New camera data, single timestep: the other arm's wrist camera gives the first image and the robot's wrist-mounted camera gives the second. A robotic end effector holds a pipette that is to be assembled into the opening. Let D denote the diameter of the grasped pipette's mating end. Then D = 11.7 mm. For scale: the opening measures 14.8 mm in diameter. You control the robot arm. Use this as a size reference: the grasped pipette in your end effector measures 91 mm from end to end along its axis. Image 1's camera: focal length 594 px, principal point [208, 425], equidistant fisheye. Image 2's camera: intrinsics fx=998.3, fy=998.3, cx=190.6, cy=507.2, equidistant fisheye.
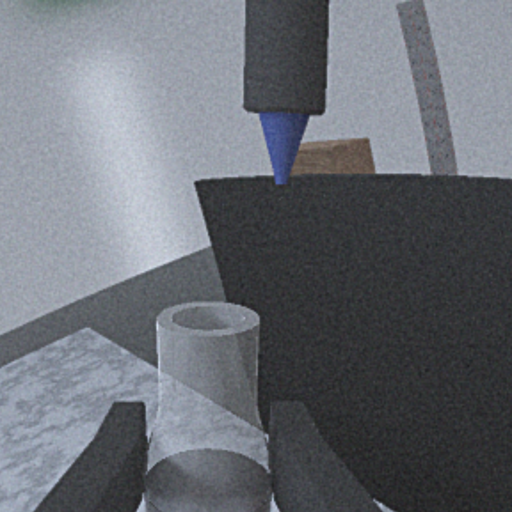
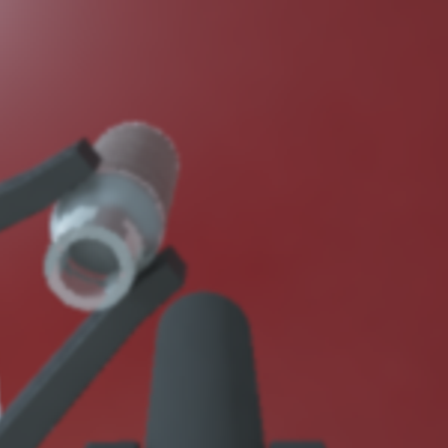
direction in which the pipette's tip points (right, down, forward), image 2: [0.01, -0.52, 0.85]
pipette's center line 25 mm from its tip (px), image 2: [204, 350]
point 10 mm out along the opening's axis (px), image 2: [83, 281]
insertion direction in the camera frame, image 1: [0.00, 0.87, 0.50]
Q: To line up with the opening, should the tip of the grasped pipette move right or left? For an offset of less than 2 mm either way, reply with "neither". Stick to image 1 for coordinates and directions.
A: left
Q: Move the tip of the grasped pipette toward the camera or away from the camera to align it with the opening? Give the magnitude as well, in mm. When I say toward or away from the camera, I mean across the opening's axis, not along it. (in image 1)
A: 23 mm toward
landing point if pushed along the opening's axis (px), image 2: [206, 269]
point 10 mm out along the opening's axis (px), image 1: [207, 270]
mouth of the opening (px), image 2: [88, 268]
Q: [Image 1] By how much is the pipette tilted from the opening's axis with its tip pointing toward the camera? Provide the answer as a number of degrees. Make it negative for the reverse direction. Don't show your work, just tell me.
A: 1
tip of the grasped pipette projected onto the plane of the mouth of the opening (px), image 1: [277, 287]
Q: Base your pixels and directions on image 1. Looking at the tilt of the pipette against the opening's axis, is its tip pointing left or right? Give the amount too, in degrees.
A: 1° left
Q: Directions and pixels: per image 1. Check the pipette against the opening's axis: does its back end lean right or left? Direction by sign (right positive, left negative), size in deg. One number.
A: 1
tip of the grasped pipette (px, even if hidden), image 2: [203, 305]
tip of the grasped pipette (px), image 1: [281, 184]
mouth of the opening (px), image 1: [207, 317]
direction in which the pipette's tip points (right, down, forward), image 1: [-0.02, 0.88, 0.48]
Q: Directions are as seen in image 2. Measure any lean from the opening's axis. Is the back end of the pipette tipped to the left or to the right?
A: right
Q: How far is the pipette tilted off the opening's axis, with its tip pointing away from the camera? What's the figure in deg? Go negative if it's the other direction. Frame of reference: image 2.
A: 1
